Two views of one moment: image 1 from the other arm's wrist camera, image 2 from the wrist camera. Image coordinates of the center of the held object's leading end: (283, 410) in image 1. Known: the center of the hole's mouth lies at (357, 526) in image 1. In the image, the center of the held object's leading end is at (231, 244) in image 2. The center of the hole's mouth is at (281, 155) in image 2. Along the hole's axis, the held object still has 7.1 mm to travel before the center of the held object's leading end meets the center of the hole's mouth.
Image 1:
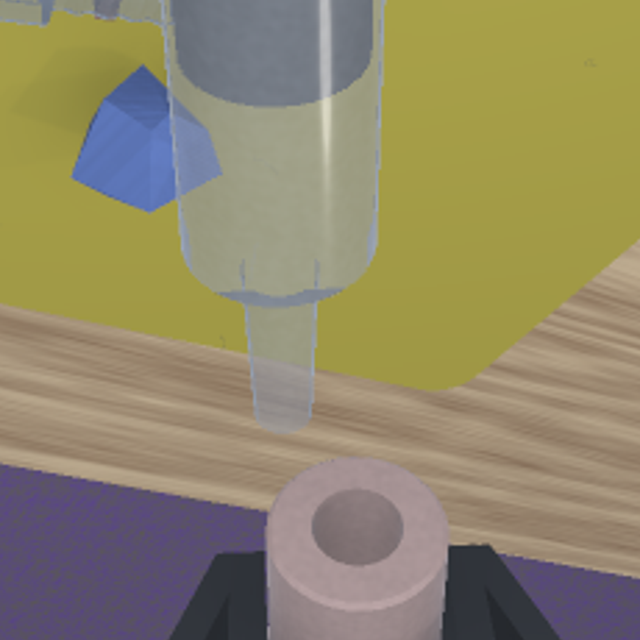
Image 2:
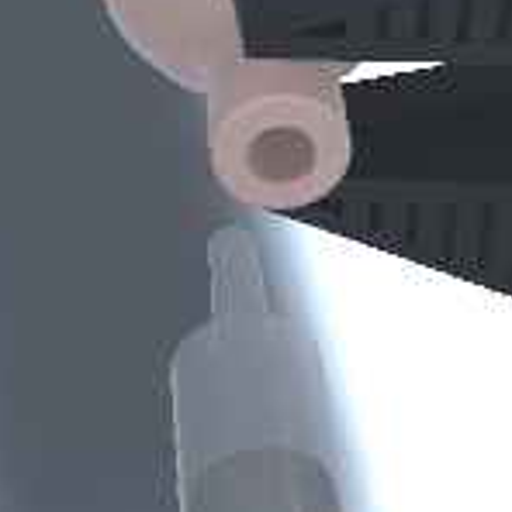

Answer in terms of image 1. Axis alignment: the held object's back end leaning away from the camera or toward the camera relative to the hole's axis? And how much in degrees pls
Toward, 1.8°

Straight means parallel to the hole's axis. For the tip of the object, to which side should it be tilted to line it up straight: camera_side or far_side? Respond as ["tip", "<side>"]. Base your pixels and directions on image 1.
["tip", "camera_side"]
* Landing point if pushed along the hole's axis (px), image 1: (284, 472)
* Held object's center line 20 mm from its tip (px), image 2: (248, 384)

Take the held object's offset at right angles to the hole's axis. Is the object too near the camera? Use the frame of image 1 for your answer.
No

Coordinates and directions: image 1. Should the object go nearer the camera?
Yes
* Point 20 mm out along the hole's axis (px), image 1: (361, 338)
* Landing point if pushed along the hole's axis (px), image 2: (228, 201)
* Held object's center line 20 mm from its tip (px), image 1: (278, 215)

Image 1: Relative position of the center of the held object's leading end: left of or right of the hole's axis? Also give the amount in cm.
Left, 0.57 cm

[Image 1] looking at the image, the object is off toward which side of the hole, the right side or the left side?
the left side
